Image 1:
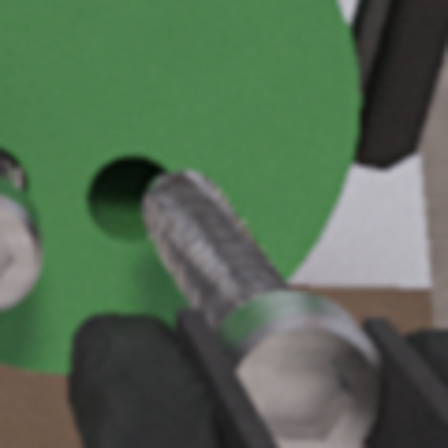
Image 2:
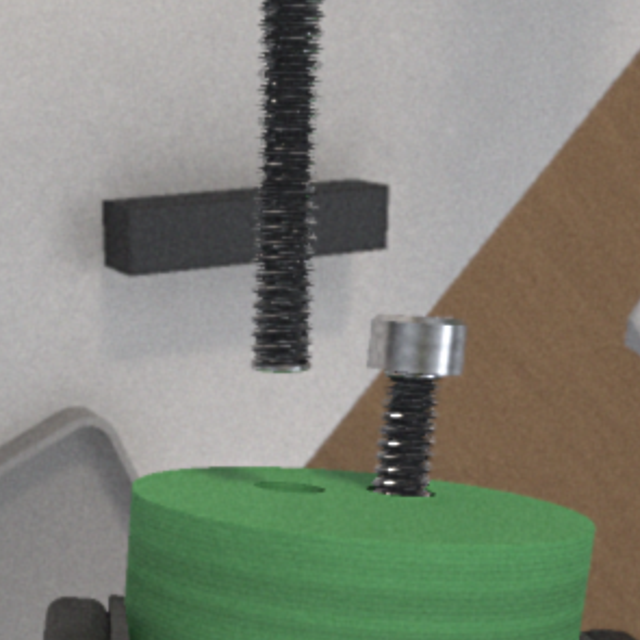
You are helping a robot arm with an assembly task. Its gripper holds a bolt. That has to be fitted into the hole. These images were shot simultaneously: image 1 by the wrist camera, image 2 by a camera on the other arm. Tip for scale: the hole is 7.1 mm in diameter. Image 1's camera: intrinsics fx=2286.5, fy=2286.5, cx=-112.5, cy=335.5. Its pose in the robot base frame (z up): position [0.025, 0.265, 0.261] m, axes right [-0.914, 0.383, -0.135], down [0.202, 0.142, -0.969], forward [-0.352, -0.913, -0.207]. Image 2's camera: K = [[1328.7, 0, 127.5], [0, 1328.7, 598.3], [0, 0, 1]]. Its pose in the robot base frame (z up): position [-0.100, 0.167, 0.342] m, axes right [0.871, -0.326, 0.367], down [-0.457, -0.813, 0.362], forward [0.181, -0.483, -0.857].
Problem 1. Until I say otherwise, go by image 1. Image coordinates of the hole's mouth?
(132,198)

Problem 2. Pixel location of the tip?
(181,207)

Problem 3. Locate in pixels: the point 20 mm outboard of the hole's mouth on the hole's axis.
(142,280)

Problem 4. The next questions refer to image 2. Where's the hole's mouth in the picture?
(289,487)

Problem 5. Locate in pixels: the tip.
(280,368)

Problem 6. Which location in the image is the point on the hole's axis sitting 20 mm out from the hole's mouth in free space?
(308,279)

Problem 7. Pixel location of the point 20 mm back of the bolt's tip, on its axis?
(287,143)

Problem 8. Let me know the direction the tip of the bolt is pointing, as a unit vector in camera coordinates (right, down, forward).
[0.01, 0.95, 0.31]

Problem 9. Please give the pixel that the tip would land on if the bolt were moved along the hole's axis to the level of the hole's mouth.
(269,491)

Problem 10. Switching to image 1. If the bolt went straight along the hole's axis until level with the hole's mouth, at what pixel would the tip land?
(173,164)

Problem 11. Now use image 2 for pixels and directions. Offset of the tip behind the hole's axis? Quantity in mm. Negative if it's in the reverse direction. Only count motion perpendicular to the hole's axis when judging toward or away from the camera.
-3.8

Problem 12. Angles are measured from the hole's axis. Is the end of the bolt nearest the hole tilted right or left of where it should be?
right

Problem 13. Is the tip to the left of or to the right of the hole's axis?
left

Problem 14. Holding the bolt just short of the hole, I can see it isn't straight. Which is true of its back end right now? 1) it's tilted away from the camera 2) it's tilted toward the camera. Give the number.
2

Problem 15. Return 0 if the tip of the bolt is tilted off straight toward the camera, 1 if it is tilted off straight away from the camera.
1

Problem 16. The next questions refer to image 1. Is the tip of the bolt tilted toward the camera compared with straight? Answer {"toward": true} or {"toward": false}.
{"toward": false}
